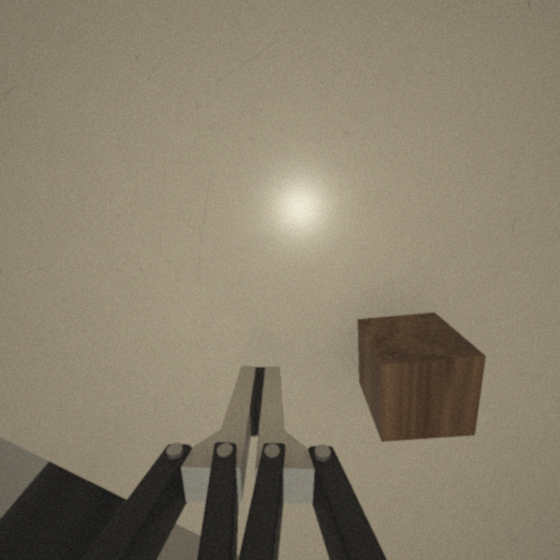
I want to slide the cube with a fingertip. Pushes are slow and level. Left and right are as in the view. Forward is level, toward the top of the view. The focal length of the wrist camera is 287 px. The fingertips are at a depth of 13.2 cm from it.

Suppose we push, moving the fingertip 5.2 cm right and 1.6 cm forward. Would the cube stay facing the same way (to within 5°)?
No.

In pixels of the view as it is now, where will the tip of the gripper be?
[376, 350]

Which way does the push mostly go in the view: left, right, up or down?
right

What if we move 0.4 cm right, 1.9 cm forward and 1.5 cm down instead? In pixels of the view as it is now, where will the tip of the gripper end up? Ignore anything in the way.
[271, 328]

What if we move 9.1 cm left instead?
[66, 377]

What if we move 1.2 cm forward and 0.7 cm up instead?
[258, 366]
